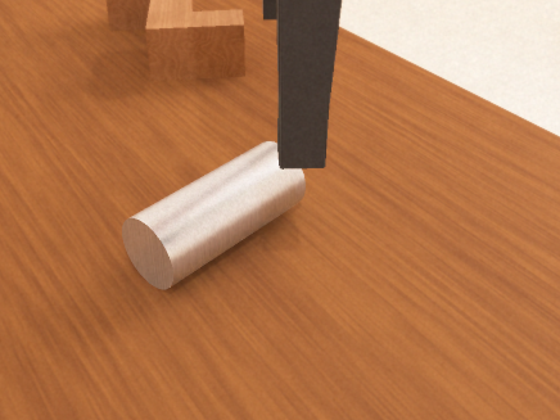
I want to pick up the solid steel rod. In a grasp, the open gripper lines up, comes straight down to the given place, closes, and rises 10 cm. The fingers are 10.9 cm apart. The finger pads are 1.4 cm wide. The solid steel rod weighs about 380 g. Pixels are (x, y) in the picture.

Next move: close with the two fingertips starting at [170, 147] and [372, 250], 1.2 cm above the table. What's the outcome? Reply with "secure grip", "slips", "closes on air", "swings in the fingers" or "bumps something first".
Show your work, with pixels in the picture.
Way in: clear.
The fingers overlap it by 1.8 cm from their tips.
Width at the pads: 2.9 cm
Once gripped, the pads press on it head-on.
Weight: about 380 g
Center of mass: [217, 211], 2.3 cm horizontally from the middle of where it's gripped
The pads can hold that.
Answer: secure grip
